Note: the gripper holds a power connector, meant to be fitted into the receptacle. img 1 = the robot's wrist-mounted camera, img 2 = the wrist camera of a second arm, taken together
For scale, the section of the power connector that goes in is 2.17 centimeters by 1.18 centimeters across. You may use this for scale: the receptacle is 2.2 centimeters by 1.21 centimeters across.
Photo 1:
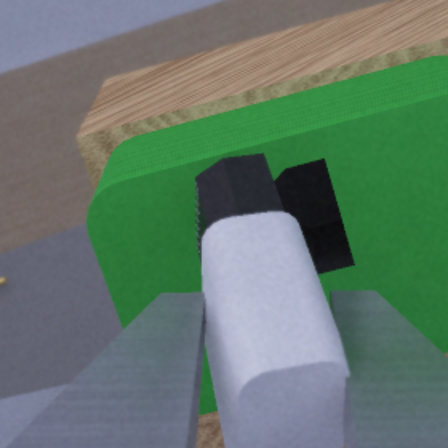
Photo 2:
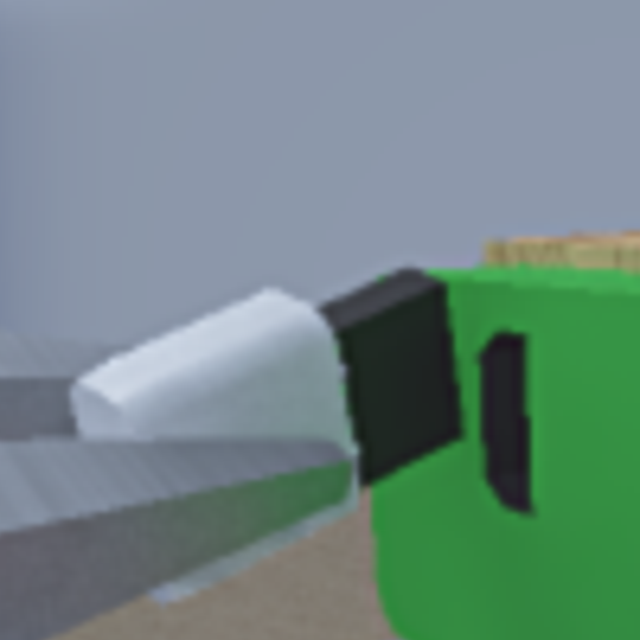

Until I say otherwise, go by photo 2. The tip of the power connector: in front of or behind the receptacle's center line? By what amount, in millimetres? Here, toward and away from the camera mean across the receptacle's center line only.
behind, 10.9 mm
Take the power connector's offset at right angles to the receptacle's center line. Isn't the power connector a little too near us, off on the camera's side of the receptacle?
No
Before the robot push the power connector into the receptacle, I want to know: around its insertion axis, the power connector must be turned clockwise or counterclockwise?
Counterclockwise
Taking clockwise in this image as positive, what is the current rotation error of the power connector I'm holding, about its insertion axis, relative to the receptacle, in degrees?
+15°
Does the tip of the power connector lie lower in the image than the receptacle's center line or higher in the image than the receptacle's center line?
higher
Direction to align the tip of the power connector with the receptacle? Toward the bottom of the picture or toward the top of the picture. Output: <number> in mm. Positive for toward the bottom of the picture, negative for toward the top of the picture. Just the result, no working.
10.1
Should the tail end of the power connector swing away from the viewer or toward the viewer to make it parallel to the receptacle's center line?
away
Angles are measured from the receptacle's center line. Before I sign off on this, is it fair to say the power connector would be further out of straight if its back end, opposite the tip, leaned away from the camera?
No
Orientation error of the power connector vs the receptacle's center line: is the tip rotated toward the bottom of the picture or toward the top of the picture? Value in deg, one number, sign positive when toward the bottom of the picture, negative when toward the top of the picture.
-17
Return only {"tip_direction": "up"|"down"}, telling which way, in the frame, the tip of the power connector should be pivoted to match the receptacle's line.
{"tip_direction": "down"}
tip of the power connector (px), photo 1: (229, 206)
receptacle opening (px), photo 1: (307, 220)
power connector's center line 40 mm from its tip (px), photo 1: (282, 400)
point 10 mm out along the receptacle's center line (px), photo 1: (311, 249)
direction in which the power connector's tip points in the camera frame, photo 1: [-0.22, -0.47, 0.86]
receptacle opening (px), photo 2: (504, 420)
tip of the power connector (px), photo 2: (427, 345)
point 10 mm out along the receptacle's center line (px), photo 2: (431, 429)
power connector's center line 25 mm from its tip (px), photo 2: (265, 423)
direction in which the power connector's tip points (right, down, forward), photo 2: [0.71, -0.38, 0.60]
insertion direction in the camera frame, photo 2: [0.83, -0.09, 0.55]
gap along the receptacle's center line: 3.8 mm
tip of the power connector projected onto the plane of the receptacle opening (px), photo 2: (454, 343)
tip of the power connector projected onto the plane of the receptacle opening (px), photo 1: (230, 196)
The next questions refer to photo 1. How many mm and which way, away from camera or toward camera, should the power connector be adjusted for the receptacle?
5.4 mm away from the camera.
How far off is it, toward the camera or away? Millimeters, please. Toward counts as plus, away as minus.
+5.4 mm
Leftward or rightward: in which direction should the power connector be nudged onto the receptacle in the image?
Rightward
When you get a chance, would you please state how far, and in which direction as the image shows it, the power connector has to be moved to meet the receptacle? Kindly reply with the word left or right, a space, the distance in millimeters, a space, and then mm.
right 13.9 mm
